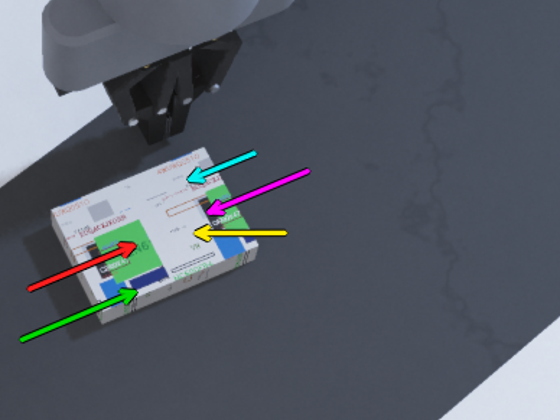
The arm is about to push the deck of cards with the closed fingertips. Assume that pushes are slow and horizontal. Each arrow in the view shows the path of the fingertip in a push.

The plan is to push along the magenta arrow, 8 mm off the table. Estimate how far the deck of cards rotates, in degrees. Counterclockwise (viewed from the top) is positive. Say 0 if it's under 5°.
0
